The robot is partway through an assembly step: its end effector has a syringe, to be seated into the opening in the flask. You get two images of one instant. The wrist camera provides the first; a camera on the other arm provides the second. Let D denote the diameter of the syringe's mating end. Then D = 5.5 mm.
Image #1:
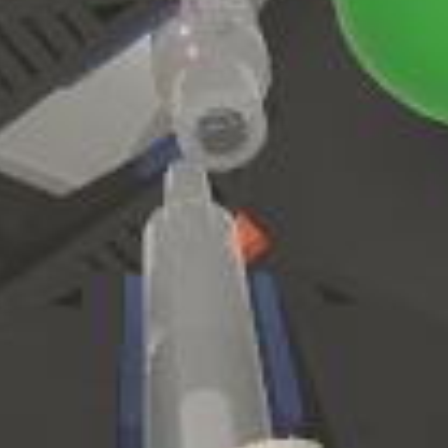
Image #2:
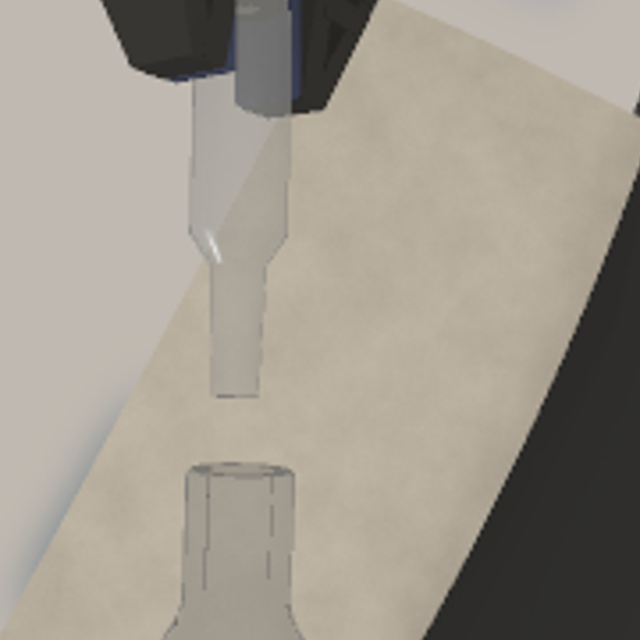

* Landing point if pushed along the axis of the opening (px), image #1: (183, 148)
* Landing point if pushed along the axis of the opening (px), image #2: (232, 477)
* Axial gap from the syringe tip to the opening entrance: 7.8 mm
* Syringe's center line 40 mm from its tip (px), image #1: (202, 373)
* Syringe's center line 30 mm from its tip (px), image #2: (241, 90)
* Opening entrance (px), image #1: (221, 131)
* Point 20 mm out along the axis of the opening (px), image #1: (234, 204)
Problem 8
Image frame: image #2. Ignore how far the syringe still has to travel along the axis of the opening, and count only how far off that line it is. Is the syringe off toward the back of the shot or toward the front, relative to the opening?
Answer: Toward the front
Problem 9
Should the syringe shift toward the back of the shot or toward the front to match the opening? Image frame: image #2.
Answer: Toward the back
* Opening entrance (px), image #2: (240, 469)
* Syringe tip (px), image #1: (185, 175)
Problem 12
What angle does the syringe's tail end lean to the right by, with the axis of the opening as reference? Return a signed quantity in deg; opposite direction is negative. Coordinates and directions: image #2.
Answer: 0
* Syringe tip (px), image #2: (234, 396)
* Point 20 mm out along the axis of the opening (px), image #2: (246, 273)
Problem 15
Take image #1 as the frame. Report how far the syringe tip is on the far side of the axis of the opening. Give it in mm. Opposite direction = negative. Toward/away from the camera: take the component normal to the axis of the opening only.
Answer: 1.6
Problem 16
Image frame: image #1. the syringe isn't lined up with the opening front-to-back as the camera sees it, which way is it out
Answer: back, away from the camera
